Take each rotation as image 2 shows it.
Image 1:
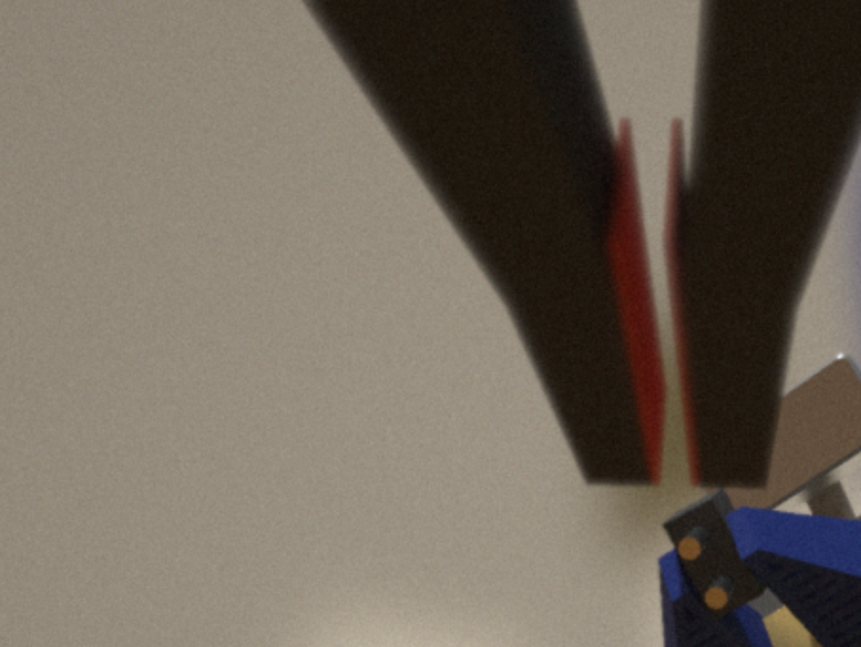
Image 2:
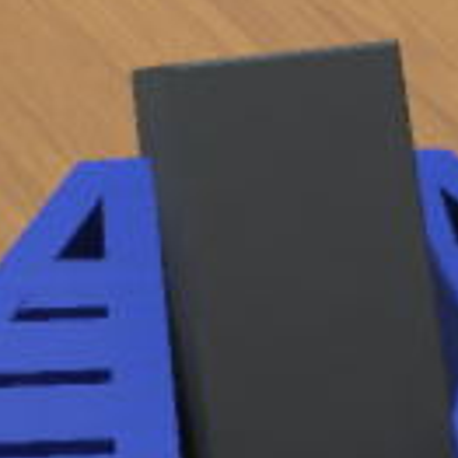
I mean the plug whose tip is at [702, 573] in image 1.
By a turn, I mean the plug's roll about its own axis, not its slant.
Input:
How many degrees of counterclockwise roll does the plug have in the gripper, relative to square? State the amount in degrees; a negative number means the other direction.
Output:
4

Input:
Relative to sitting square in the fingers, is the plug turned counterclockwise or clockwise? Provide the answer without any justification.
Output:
counterclockwise
